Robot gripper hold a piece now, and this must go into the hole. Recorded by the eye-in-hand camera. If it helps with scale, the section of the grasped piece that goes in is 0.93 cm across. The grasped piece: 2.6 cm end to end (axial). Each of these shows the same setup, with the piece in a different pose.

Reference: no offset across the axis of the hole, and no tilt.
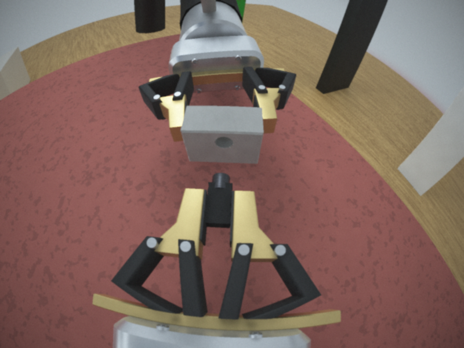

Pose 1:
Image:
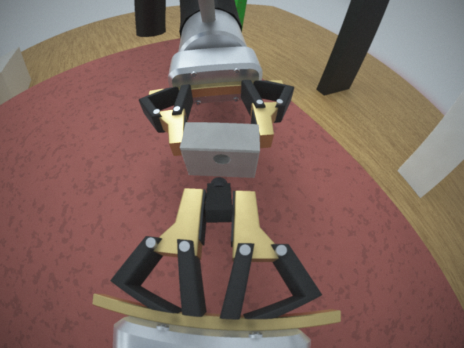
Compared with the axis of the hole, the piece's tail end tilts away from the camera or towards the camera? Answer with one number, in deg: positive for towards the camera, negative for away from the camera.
30

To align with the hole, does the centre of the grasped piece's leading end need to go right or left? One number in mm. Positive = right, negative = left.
0.4

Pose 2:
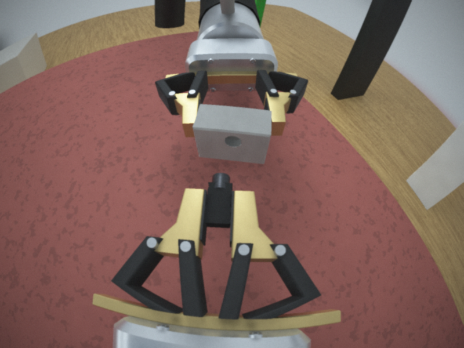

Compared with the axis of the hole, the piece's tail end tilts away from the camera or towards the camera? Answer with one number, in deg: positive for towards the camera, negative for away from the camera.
1

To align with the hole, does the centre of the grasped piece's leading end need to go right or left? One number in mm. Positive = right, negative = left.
3.2
